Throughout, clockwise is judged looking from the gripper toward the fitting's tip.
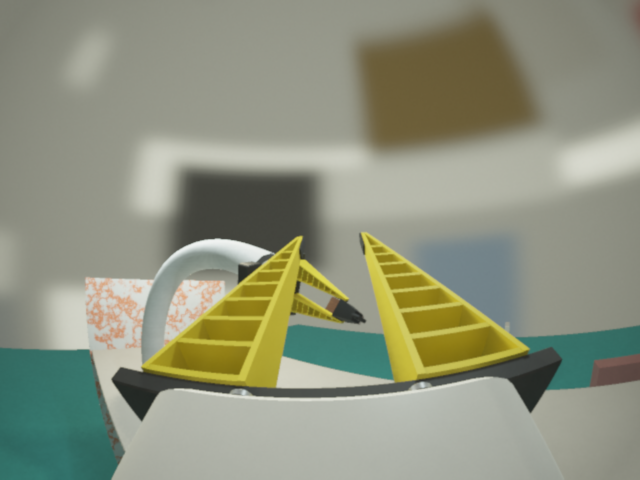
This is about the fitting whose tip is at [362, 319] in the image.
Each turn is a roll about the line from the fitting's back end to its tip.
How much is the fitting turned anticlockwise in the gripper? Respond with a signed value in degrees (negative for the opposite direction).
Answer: 27.2
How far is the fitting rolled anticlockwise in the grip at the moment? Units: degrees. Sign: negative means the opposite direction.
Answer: 27.2
